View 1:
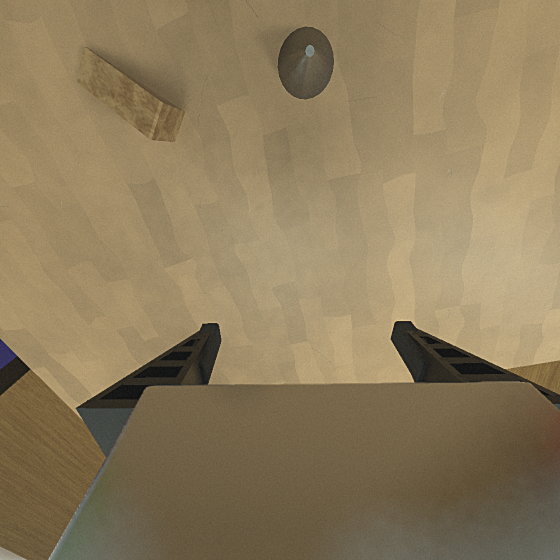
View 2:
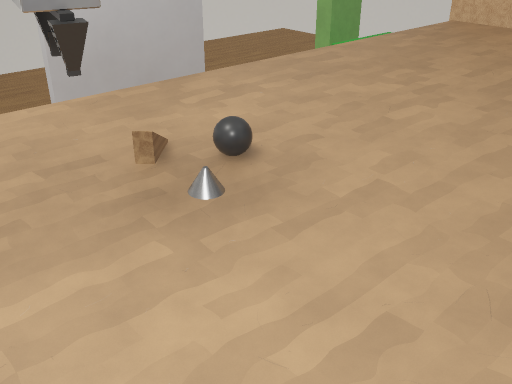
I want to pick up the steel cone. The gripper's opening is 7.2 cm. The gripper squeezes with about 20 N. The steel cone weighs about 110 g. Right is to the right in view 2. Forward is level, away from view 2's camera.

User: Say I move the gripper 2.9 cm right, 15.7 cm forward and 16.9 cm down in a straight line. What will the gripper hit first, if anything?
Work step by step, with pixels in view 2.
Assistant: Path of the gripper's tip: [65, 64] to [148, 166]
Height above the table: 14.8 cm to -2.1 cm
After 20.4 cm, a finger hits the table at [154, 168].
Answer: The table
